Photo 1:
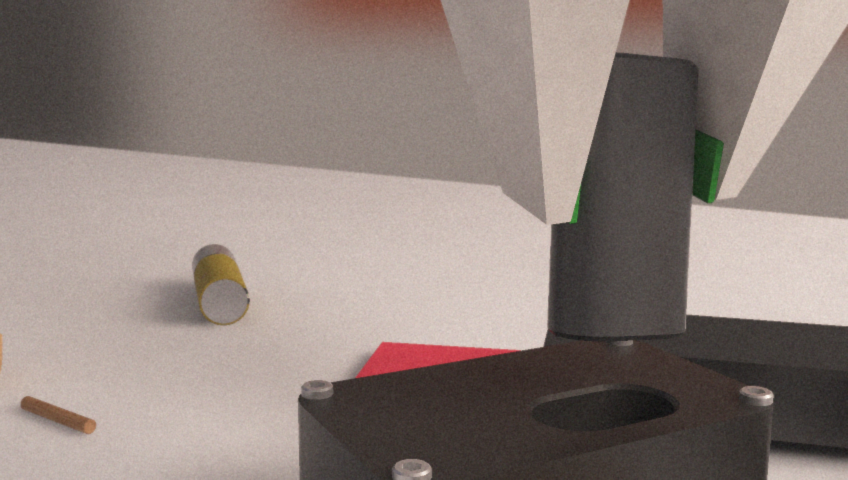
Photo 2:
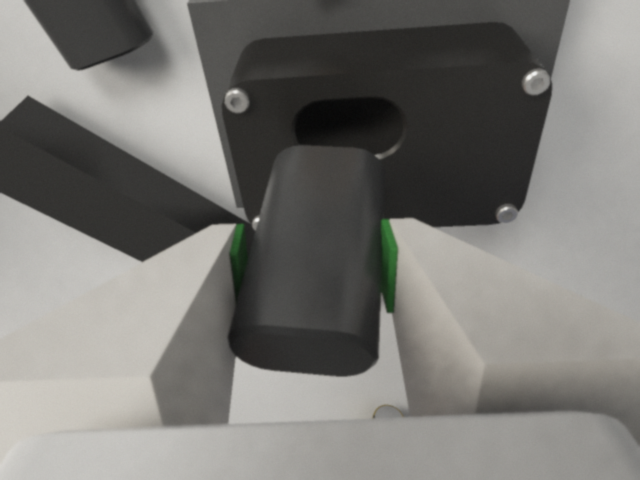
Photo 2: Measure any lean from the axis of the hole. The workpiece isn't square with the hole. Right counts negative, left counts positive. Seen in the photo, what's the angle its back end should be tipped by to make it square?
-5°
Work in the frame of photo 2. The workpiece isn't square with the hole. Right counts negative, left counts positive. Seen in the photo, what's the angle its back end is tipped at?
5°
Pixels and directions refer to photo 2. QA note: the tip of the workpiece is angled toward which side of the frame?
Right
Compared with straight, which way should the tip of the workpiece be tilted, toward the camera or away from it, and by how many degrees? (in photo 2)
Away from the camera, 7°
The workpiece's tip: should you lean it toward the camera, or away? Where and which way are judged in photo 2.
away
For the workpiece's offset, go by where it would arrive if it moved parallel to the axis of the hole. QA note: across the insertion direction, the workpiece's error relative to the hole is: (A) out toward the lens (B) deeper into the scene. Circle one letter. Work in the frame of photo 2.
B
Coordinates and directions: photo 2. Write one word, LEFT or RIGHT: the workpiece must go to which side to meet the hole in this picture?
RIGHT
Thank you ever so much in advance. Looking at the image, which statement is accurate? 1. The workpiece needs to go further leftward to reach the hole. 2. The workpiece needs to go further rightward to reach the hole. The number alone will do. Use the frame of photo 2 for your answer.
2
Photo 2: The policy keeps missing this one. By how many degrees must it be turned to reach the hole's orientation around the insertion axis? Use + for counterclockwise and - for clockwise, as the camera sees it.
3°
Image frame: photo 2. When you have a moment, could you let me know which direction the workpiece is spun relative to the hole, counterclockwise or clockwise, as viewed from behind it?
Clockwise
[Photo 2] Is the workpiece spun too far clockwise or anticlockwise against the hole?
clockwise
